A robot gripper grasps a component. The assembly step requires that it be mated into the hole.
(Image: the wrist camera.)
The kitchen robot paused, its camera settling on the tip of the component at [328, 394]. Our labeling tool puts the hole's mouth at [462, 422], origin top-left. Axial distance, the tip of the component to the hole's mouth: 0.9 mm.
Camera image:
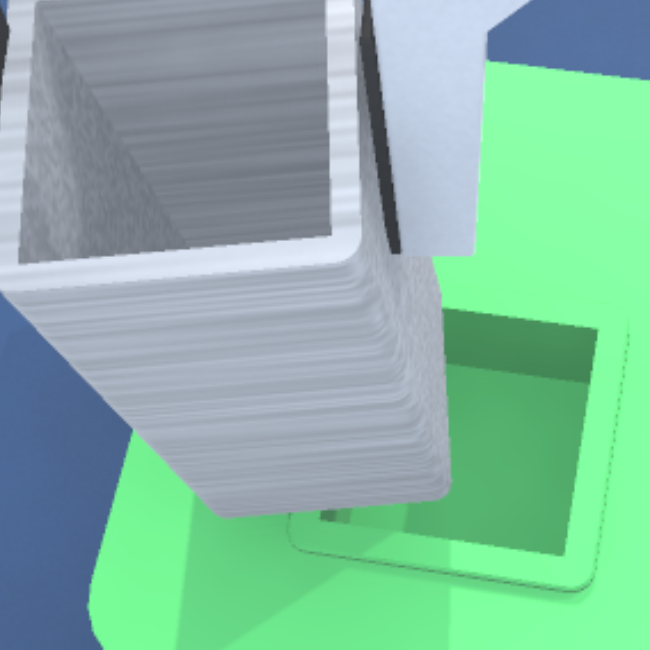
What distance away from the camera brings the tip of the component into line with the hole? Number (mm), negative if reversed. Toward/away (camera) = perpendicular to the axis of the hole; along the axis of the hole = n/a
-8.4
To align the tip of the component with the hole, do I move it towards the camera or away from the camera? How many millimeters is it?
8.4 mm towards
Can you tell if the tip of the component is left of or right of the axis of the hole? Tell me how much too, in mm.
15.1 mm left
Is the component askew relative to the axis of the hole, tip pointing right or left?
Right
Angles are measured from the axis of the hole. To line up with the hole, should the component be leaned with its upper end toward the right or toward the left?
Its upper end should be leaned toward the right.
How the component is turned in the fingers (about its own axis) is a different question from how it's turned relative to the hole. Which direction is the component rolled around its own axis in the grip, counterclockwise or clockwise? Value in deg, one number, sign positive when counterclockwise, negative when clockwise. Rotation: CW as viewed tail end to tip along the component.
4.4
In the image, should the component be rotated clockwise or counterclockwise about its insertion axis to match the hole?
clockwise
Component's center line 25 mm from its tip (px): [286, 317]
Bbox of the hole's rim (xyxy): [319, 297, 598, 556]
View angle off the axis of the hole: 19.9°
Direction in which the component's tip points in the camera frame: [0.06, 0.37, 0.93]
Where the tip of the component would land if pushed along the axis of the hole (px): [329, 397]
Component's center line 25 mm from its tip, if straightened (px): [295, 314]
